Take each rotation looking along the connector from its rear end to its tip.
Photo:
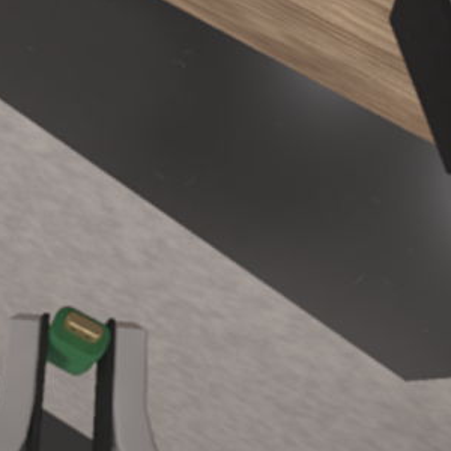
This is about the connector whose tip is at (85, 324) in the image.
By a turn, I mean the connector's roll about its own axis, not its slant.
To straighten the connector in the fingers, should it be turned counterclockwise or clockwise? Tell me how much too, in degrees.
Clockwise, 22 degrees
